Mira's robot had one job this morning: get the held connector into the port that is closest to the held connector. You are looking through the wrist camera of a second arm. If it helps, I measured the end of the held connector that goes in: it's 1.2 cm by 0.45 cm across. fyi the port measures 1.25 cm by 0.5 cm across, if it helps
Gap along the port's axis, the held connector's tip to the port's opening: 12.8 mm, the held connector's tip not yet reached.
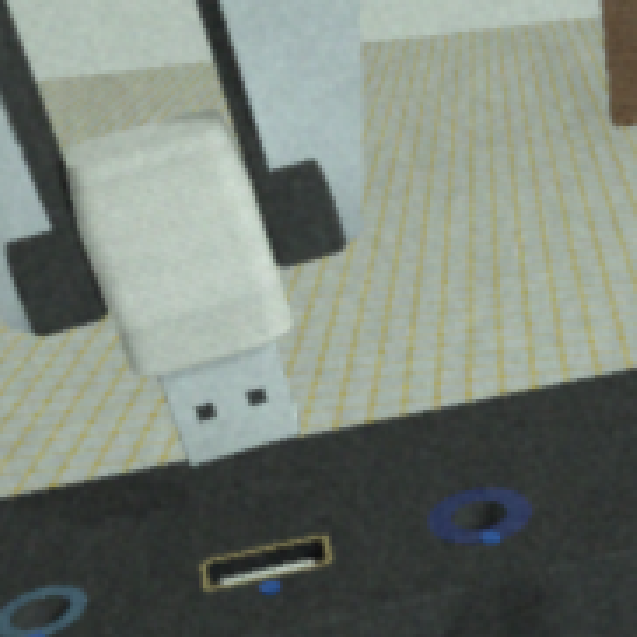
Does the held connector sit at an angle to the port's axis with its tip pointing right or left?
Right
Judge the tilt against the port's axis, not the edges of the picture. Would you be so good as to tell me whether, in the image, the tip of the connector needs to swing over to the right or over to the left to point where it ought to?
It needs to swing 6° over to the left.
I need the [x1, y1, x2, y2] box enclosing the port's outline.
[206, 537, 328, 588]
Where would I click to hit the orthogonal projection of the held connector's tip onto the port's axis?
x=245, y=455
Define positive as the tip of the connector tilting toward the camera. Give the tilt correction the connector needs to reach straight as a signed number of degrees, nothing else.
3
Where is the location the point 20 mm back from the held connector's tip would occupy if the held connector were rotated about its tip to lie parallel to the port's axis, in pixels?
x=210, y=262
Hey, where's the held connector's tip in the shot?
x=245, y=440
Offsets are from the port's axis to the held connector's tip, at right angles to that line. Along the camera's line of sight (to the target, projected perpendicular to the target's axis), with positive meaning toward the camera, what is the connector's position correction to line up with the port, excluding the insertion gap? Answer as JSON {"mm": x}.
{"mm": 3.5}
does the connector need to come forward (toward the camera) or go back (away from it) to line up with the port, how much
forward, 3.5 mm
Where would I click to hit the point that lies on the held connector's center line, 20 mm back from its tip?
x=189, y=271
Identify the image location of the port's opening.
x=266, y=562
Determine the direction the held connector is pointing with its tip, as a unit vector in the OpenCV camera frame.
[0.20, 0.89, 0.42]
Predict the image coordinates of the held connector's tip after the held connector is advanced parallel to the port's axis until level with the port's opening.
x=266, y=544
